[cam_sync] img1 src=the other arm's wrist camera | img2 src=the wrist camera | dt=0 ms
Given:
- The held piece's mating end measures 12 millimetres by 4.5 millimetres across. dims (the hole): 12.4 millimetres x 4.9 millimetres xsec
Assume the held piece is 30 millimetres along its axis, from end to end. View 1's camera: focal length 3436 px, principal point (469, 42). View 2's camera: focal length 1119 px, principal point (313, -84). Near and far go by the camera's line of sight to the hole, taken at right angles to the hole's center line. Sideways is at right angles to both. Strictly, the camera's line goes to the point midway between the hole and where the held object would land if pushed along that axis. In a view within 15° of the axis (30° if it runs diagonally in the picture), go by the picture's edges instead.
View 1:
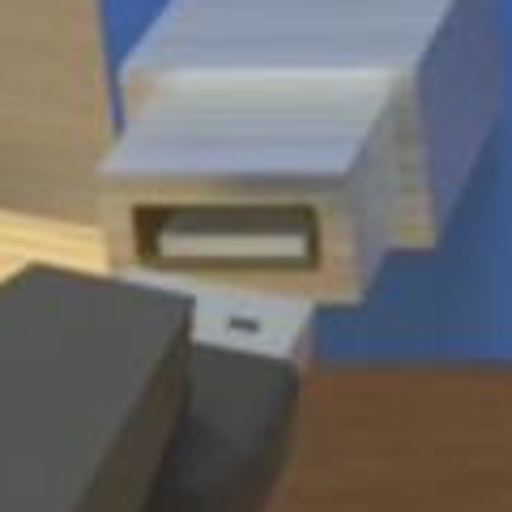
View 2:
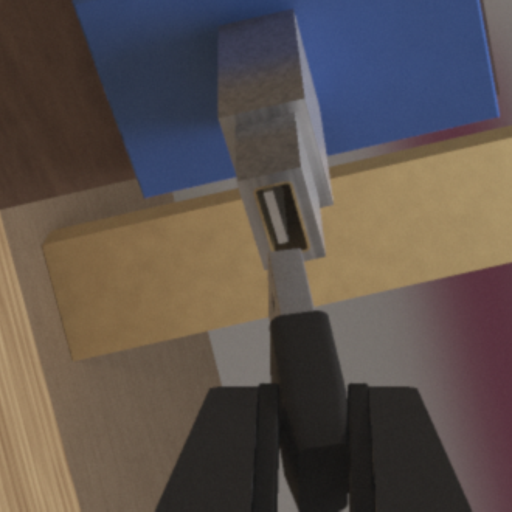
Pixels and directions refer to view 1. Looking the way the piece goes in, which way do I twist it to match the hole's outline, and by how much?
Counterclockwise, 12.4°

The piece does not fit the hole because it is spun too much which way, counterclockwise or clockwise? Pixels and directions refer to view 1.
clockwise

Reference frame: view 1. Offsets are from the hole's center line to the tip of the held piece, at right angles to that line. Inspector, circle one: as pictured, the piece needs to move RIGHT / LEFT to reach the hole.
Left

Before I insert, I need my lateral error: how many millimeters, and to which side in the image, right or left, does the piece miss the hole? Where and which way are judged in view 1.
2.1 mm, right

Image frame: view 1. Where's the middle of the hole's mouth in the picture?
(227, 238)

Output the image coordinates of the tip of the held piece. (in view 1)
(217, 316)

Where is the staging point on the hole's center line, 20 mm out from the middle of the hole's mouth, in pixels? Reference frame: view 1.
(140, 378)

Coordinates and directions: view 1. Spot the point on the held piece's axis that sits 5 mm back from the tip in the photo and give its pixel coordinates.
(199, 346)

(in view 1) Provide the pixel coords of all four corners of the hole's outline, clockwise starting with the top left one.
(130, 203), (315, 203), (323, 272), (139, 272)

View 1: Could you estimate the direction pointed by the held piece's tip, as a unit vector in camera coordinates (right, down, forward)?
[0.15, -0.29, 0.95]

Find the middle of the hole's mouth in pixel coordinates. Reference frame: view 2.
(282, 220)

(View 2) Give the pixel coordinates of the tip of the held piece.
(284, 282)

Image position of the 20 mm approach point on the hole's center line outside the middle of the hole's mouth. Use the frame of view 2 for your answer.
(291, 326)

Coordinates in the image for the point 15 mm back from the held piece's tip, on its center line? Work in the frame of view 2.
(302, 372)

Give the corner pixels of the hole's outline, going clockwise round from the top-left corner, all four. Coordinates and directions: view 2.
(255, 190), (289, 182), (308, 248), (275, 256)

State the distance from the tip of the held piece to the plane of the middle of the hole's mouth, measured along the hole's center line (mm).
10.0

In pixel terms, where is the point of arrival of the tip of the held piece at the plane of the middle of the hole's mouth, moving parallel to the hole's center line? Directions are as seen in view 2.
(280, 231)

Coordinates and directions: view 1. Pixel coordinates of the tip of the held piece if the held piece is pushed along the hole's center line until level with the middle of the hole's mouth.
(257, 248)

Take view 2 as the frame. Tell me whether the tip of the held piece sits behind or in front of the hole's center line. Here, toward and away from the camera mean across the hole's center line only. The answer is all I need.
Behind

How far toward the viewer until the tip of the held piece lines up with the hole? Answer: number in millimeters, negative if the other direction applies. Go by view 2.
+2.1
